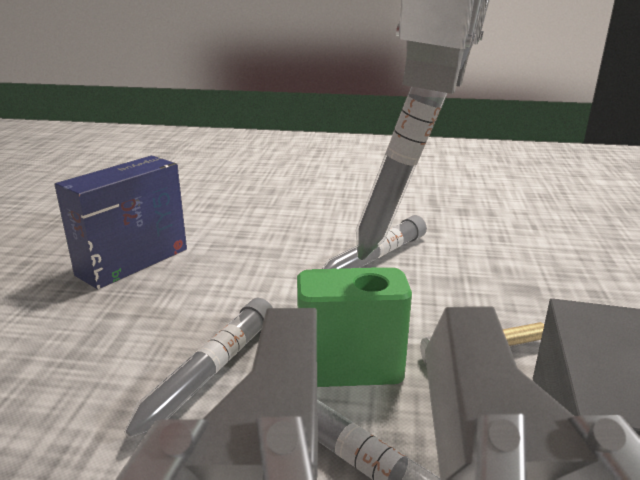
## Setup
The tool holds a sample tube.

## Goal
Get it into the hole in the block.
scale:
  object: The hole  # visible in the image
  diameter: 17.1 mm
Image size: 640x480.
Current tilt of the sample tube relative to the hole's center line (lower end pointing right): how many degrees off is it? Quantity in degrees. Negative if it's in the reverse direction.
-18
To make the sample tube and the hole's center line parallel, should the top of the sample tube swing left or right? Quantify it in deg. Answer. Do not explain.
Left, 18°
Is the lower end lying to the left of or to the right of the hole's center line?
Left
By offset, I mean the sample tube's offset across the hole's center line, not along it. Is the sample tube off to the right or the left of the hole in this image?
The left
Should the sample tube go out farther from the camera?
No
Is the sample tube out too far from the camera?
Yes
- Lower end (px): (360, 257)
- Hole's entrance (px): (371, 282)
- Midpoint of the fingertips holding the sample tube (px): (433, 84)
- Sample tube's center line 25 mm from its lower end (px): (378, 215)
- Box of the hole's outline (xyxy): [354, 273, 387, 290]
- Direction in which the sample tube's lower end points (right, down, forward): [-0.31, 0.84, 0.44]
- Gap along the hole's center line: 11.6 mm
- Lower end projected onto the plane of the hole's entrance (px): (360, 277)
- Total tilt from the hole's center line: 18°
